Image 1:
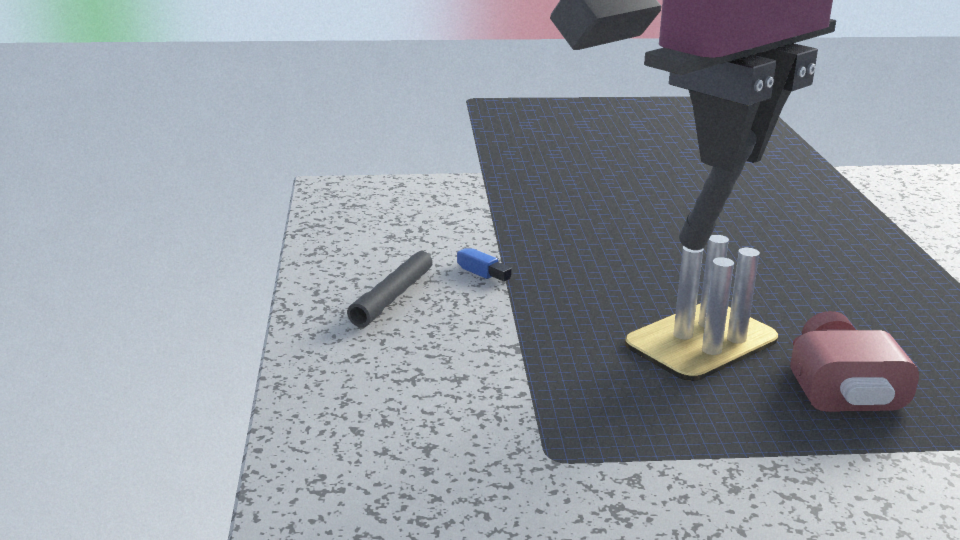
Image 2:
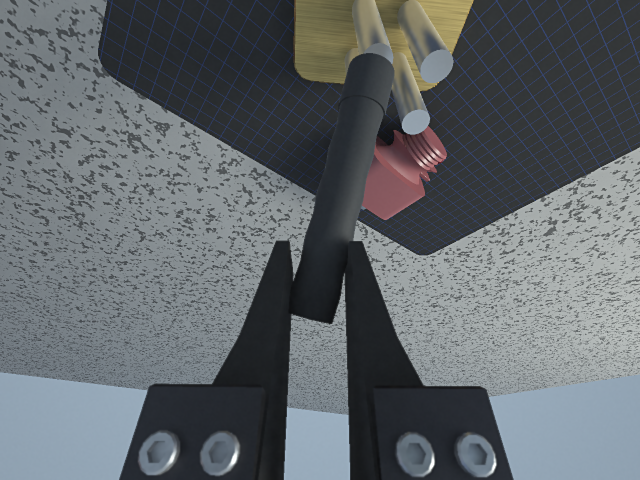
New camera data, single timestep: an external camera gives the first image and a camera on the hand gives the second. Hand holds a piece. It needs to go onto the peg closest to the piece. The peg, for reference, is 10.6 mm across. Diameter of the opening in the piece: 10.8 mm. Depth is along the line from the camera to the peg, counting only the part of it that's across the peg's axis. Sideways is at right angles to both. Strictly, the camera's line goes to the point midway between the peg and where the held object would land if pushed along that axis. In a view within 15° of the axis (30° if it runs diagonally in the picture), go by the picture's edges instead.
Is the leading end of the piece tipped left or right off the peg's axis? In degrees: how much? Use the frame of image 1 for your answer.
Left, 13°
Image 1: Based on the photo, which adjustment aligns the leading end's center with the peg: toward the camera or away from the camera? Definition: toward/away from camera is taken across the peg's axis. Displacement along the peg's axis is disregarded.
Away
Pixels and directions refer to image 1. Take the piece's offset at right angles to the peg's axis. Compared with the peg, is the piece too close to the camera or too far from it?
Too close
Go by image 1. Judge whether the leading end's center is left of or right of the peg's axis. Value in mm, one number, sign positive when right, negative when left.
-1
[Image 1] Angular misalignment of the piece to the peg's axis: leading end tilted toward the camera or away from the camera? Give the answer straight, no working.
Away
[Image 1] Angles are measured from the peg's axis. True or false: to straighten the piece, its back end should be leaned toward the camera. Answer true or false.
false
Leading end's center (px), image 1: (692, 239)
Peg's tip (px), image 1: (693, 248)
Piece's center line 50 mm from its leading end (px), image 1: (723, 176)
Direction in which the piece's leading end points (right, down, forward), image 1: [-0.13, 0.58, 0.81]
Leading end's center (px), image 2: (371, 71)
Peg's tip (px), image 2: (377, 61)
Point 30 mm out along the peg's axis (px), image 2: (389, 109)
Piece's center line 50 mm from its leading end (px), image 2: (334, 217)
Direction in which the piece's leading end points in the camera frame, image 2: [0.25, -0.95, 0.19]
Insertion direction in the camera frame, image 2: [0.01, -0.80, 0.61]
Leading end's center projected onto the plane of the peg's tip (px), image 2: (369, 63)
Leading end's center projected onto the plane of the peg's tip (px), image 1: (691, 250)
